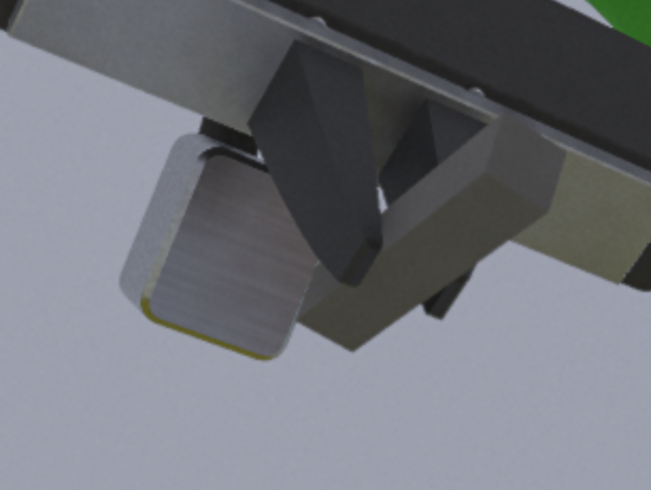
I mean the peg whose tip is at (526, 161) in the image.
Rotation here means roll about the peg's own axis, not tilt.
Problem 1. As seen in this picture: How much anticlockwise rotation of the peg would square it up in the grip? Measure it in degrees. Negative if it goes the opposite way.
+10
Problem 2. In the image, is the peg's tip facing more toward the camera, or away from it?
toward
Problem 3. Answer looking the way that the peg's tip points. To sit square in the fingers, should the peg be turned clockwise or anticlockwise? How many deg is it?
10° clockwise
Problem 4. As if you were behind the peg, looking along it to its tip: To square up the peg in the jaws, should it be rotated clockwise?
yes
